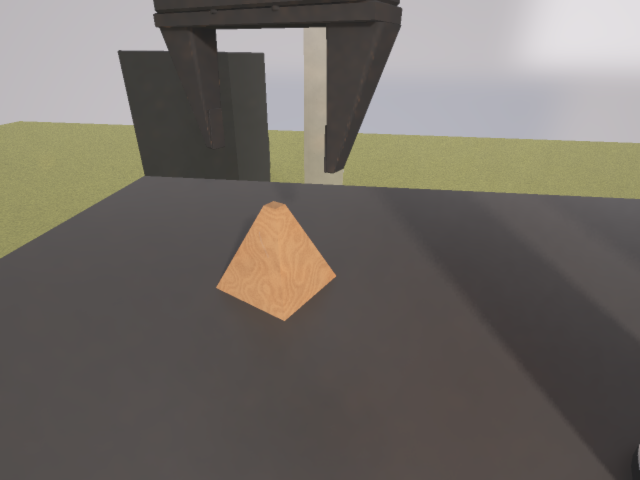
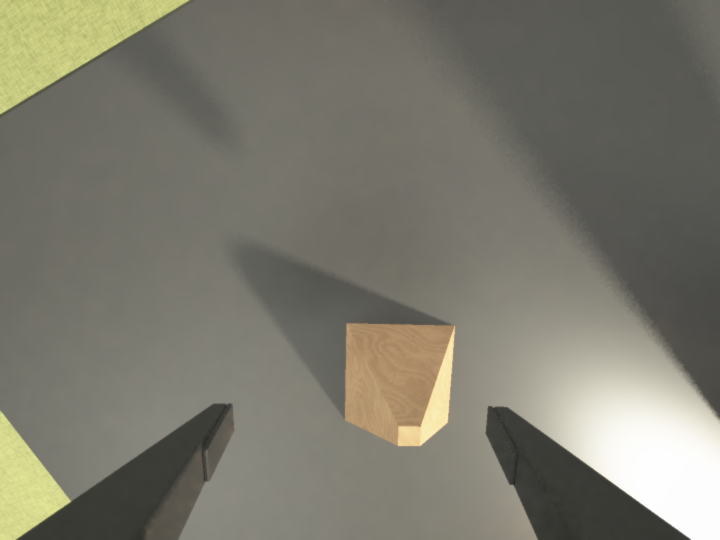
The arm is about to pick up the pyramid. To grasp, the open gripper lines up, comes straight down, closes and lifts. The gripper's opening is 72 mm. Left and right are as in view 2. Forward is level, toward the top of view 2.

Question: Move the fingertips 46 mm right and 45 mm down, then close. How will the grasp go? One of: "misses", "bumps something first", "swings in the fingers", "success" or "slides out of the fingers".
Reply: bumps something first

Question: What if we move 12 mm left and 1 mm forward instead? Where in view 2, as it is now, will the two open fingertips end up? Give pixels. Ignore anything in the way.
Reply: [192, 413] and [444, 416]
